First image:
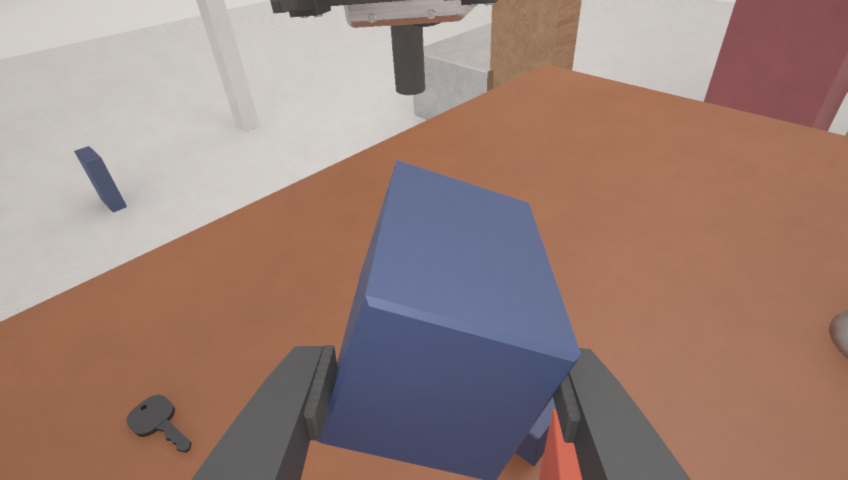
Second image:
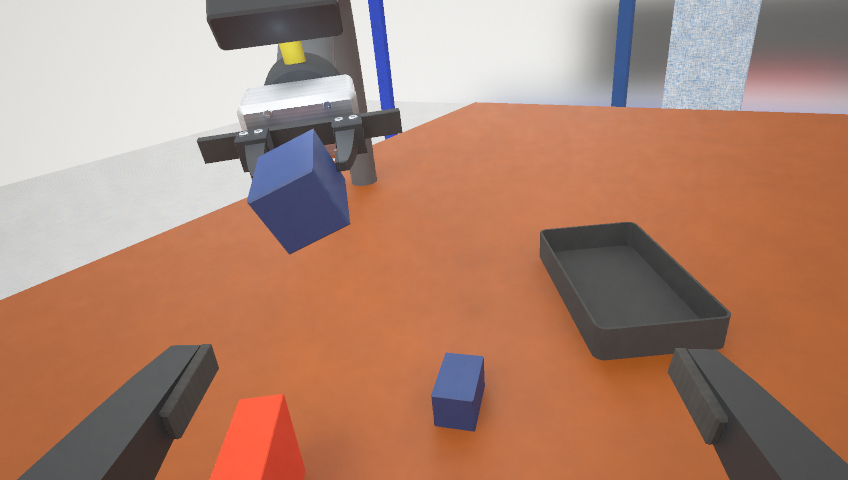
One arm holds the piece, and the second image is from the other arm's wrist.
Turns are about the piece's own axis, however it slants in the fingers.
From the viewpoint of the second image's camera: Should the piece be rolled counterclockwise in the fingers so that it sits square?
no
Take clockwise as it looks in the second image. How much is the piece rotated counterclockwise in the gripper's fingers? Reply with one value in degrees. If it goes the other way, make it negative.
19
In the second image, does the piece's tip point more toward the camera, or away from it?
toward
